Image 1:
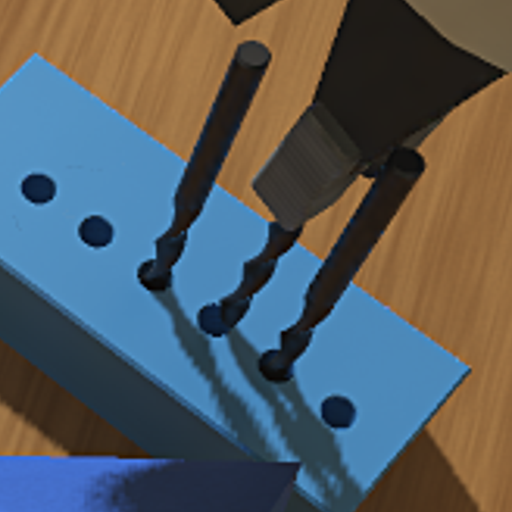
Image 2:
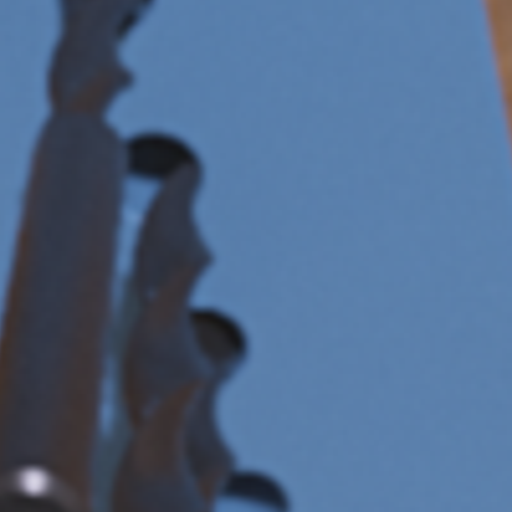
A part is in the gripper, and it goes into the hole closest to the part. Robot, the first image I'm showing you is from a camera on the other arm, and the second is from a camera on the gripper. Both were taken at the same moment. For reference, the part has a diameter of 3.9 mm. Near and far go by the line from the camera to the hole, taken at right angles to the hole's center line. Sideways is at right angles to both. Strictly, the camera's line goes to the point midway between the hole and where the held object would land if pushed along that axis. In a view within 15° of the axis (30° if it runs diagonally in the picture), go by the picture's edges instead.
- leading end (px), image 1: (226, 315)
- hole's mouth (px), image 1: (215, 320)
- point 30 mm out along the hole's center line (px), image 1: (286, 189)
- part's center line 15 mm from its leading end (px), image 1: (264, 259)
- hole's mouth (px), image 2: (154, 177)
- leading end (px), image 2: (178, 193)
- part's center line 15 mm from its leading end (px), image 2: (167, 363)
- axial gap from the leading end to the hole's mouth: 1 mm
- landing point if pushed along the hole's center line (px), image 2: (178, 186)
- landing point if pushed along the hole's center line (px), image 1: (225, 318)
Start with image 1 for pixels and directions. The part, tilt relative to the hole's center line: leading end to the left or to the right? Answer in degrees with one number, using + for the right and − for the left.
-2.9
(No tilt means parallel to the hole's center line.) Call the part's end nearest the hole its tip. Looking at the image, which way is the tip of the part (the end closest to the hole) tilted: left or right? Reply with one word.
left
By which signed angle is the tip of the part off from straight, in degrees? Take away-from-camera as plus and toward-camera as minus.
+1.8°
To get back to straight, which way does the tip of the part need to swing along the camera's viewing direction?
Toward the camera
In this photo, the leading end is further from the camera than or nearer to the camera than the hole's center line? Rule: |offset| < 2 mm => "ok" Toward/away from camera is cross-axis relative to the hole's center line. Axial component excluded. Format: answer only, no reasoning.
ok
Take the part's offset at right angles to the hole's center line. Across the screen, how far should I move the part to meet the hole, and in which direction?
1 mm to the left
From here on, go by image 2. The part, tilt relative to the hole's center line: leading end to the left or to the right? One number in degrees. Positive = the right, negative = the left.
0.2
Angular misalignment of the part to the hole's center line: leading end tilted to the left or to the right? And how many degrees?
0.2° right
